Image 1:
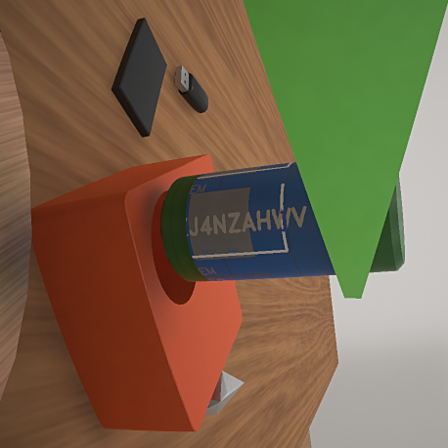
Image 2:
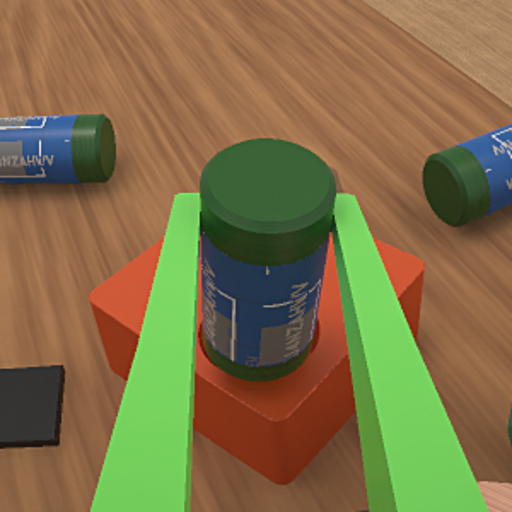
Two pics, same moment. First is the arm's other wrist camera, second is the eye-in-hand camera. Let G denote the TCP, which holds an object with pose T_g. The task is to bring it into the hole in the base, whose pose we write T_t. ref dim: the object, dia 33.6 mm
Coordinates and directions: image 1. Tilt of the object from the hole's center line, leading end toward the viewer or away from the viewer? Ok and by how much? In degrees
8.5 degrees away
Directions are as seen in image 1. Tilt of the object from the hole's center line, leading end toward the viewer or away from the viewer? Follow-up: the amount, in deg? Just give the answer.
8.5 degrees away
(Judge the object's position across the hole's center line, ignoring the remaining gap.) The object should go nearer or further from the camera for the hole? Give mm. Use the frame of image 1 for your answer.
Further, 8 mm.
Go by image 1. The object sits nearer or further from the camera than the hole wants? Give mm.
Nearer, 8 mm.
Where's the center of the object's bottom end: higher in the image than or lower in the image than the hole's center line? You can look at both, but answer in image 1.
Higher
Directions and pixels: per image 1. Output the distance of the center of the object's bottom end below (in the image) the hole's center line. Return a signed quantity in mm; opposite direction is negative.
-6
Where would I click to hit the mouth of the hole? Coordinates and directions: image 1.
(176, 247)
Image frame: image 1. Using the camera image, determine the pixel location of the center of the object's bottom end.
(185, 229)
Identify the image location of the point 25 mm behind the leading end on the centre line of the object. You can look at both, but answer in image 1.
(256, 223)
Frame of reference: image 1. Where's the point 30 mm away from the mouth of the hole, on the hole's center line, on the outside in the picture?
(260, 237)
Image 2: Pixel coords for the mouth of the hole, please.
(258, 330)
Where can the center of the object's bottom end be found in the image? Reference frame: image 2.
(257, 339)
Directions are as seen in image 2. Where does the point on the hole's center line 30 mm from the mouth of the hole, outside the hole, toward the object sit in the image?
(252, 263)
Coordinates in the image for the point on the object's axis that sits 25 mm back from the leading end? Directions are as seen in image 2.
(261, 288)
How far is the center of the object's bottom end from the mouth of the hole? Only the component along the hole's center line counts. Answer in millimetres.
7 mm
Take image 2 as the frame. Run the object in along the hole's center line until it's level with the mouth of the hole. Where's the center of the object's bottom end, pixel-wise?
(258, 353)
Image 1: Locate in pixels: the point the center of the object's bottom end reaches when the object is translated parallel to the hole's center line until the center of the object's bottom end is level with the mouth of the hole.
(165, 231)
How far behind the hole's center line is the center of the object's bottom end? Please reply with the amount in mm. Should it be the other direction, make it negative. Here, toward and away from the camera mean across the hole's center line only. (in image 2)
-10
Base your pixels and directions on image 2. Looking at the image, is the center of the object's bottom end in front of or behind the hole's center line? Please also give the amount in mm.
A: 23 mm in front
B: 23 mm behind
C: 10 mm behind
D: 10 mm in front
D
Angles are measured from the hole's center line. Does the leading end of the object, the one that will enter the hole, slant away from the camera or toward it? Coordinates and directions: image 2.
away
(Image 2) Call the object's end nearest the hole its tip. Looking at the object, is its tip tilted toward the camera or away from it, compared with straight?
away
